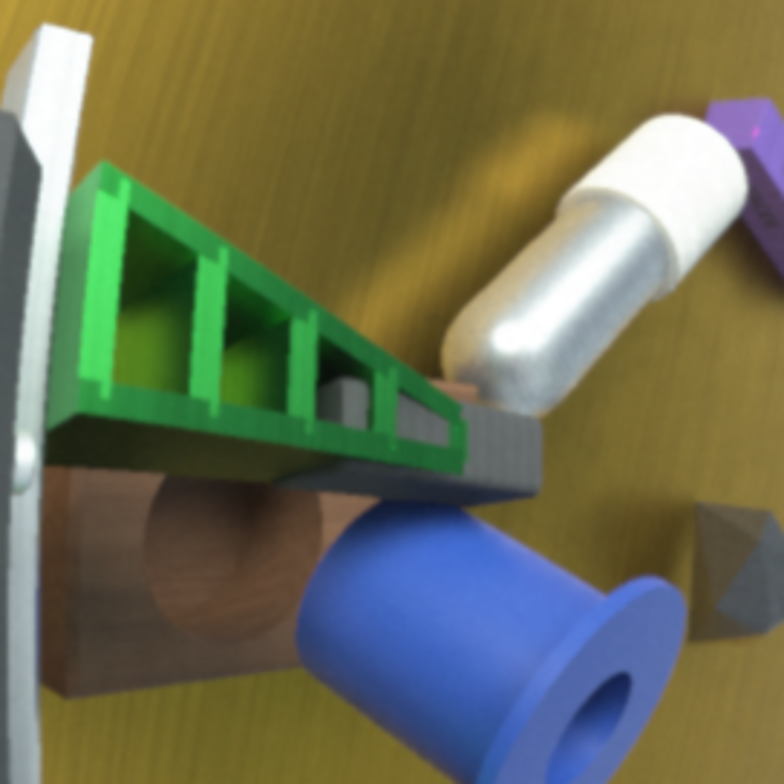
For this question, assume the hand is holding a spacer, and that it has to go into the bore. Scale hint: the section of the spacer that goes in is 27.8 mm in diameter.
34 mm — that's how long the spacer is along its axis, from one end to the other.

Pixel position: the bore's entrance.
(238, 538)
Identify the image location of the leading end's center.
(377, 587)
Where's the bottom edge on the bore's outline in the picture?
(212, 644)
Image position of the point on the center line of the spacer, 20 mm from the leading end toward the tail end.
(498, 669)
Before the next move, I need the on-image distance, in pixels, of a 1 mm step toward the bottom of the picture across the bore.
6.8
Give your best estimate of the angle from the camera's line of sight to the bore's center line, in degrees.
35
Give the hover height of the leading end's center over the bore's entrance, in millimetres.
31
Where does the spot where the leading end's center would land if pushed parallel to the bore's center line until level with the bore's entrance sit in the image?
(241, 552)
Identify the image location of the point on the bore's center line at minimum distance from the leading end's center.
(374, 571)
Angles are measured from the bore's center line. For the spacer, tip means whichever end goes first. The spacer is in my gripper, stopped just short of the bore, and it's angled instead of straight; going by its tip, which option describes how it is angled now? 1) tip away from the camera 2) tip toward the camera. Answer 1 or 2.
2
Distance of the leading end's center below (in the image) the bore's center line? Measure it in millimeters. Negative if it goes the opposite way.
+2
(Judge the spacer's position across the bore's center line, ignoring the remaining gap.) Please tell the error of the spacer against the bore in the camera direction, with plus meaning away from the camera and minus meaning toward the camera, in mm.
+1 mm
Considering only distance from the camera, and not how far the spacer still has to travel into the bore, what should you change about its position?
Move it closer to the camera
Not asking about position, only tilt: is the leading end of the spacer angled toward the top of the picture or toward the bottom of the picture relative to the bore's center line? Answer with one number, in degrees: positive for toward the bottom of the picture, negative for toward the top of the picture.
-17
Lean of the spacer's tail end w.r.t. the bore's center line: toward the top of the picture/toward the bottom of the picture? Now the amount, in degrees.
17° down
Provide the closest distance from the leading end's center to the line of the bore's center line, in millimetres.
2
